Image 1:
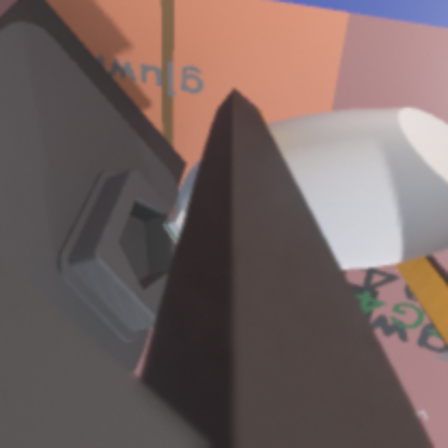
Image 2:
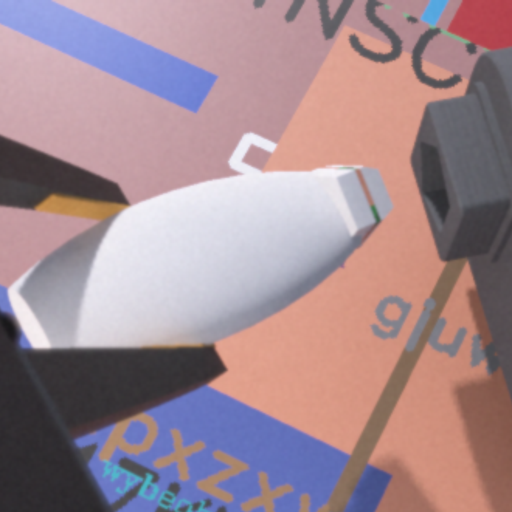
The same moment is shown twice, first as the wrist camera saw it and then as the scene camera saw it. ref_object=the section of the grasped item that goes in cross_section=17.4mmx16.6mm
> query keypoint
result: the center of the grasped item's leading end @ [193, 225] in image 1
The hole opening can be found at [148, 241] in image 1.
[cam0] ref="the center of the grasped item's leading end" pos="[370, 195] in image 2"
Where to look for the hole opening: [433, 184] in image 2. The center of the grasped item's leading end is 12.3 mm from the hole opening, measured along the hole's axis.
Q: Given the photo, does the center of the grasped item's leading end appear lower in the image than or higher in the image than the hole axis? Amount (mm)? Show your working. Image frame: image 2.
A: Leading end at [370, 195], hole at [433, 184]
Gap along the axis ≈ 12.3 mm
Pushed straight in, it lands at [430, 183]
Its miss has a component of 1.5 px up in the image
Scale that way ≈ 5.08 px/mm
Offset = 1.5 / 5.08 = 0.3 mm
Answer: 0.3 mm higher

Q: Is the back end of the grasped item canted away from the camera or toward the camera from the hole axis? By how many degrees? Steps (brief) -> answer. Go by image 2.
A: If it were straight, the grasped item would be seen about 77° from end-on
It's seen about 52° from end-on
Its back end leans 77 - 52 = 25° toward the camera, so its leading end points away from the camera
Answer: 25 deg toward

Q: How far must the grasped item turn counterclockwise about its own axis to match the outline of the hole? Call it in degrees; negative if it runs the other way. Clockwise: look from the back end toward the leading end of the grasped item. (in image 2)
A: +1

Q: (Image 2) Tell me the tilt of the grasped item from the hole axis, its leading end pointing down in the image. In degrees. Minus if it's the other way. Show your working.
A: Leading end at [370, 195]
50 mm back along its center line: [163, 277]
If it were straight, that would be at [120, 243]
The difference has a component of 39.5 px down in the image
At about 5.38 px/mm, that's 39.5 / 5.38 = 7.3 mm
Its back end leans asin(7.3 / 50) = 8° that way, so its leading end points up in the image
Answer: -8

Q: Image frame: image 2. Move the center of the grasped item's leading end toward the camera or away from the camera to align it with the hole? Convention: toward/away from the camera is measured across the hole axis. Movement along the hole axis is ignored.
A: Toward

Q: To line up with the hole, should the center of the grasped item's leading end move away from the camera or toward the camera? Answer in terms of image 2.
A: Toward
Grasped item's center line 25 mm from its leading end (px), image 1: [244, 212]
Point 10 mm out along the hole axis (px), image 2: [384, 194]
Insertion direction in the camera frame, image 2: [0.97, -0.20, 0.11]
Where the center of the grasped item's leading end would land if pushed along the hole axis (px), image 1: [155, 236]
